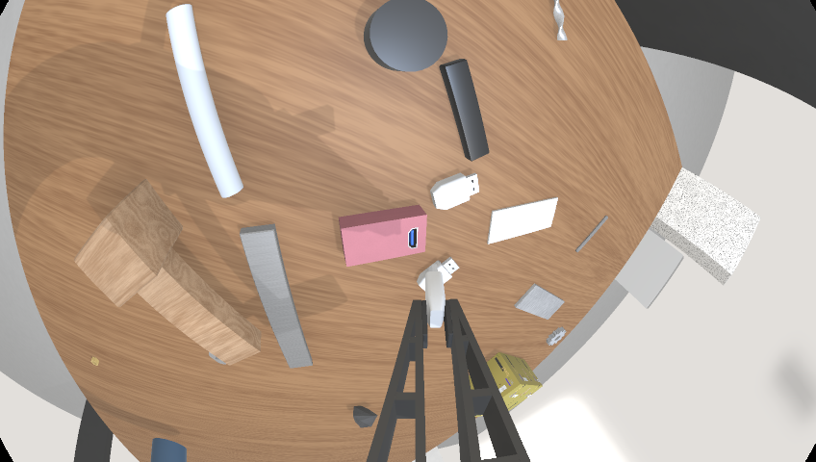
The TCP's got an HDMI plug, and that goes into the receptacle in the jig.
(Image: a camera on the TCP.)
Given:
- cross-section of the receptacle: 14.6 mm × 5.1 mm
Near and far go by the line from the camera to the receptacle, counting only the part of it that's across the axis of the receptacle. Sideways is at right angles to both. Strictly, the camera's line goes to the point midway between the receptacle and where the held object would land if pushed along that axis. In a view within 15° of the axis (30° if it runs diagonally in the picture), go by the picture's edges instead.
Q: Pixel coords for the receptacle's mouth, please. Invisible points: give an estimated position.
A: (412, 238)
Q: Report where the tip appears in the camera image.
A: (432, 274)
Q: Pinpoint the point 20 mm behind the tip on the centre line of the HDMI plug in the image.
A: (434, 299)
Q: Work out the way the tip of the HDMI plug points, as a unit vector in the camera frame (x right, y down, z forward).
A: [0.01, -0.51, 0.86]
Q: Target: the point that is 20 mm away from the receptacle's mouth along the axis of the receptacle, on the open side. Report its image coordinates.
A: (423, 256)
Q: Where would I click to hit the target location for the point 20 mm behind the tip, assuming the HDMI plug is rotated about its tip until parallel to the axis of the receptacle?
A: (447, 298)
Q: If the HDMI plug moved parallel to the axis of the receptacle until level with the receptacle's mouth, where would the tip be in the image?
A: (411, 239)
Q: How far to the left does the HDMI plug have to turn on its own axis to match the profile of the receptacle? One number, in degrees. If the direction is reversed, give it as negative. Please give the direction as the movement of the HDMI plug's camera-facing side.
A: -1.6
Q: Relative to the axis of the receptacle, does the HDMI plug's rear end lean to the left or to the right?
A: Left
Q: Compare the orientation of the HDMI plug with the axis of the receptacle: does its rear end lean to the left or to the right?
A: Left
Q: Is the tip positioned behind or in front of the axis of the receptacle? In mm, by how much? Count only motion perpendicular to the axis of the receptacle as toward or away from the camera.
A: 0.1 mm behind
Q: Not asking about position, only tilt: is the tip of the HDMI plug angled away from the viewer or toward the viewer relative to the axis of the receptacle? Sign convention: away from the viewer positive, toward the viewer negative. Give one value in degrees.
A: 10.4
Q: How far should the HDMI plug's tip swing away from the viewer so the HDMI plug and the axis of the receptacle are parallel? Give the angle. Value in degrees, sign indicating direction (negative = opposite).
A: -10.4
